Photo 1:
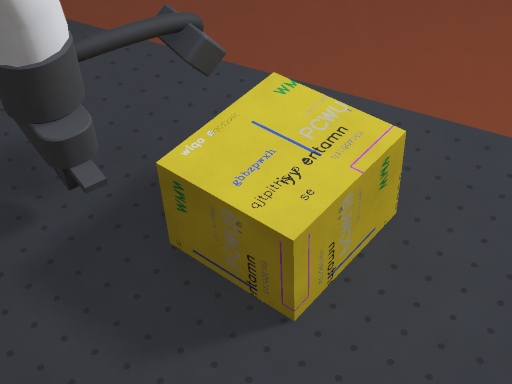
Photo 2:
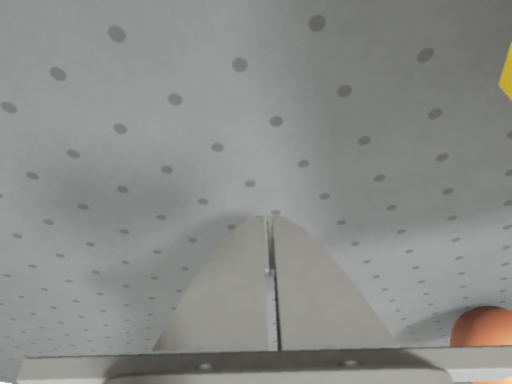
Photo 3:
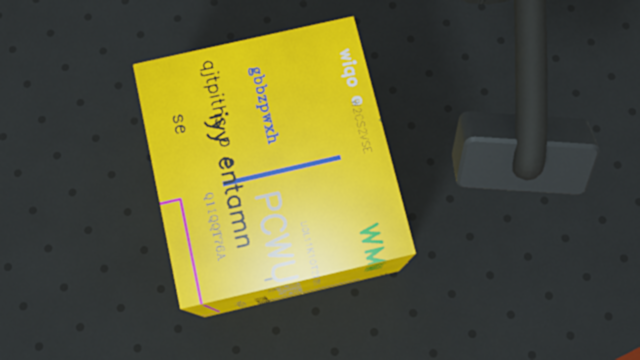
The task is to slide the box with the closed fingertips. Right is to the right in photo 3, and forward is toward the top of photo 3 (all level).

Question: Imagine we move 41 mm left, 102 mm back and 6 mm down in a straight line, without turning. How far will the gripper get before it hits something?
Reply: About 34 mm
